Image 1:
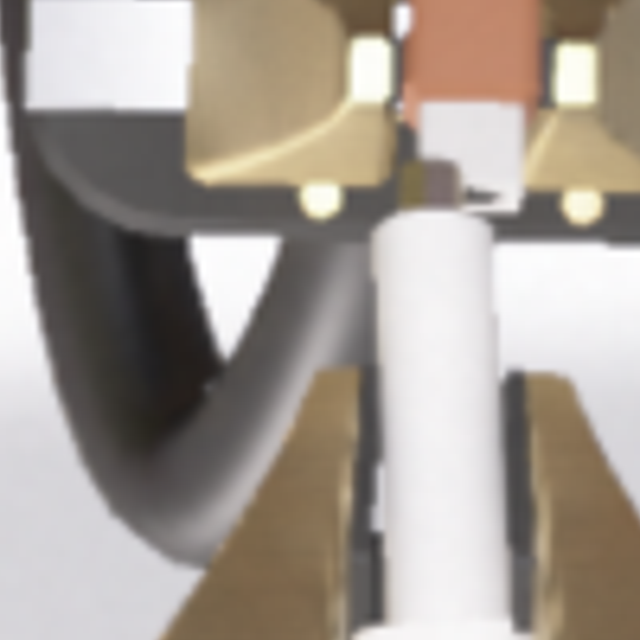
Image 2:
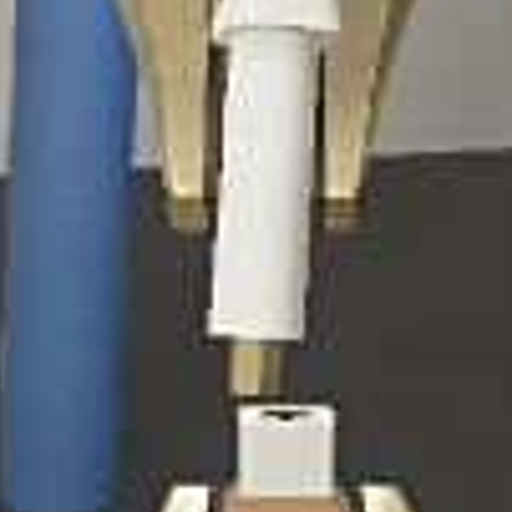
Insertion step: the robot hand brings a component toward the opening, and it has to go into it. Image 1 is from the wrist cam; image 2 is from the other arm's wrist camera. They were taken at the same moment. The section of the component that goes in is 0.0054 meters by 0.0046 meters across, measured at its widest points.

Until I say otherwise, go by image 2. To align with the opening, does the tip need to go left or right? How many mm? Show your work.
Tip at (252, 394), opening at (286, 415)
Gap along the axis ≈ 0.5 mm
Pushed straight in, it lands at (252, 399)
Its miss has a component of 33.9 px left
Scale that way ≈ 10.32 px/mm
Offset = 33.9 / 10.32 = 3.3 mm
=> right, 3.3 mm
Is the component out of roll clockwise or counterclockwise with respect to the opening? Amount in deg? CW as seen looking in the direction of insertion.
Can't tell exactly from this view: somewhere between 13 deg clockwise and 32 deg counterclockwise. I'd look again from closer, or from another side.
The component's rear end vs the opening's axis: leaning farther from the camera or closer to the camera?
farther
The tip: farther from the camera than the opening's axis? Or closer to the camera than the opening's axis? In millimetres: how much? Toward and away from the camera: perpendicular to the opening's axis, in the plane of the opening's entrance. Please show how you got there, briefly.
Image 2: tip at (252, 394), opening at (286, 415)
Image 1: tip at (431, 168), opening at (469, 196)
Let g be the gap along the axis, d the offset away from image 2's camera, and s the offset to the right in image 2
s ≈ -3.3 mm
In image 2 it looks 2.0 mm out along the axis: 0.99 g + 0.15 d = 2.0
In image 1 it looks -2.2 mm out along the axis: 0.97 g - 0.26 d + 0.01 s = -2.2
Solving: g = 0.5 mm, d = 10.1 mm
=> farther, 10.1 mm
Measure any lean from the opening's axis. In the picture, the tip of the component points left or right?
left
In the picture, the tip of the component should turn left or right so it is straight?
right
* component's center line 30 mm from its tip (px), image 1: (447, 553)
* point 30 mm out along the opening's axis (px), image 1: (463, 570)
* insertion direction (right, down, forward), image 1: [0.02, -0.92, 0.39]
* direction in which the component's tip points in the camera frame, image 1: [-0.04, -0.87, 0.50]
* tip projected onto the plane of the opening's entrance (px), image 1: (431, 162)
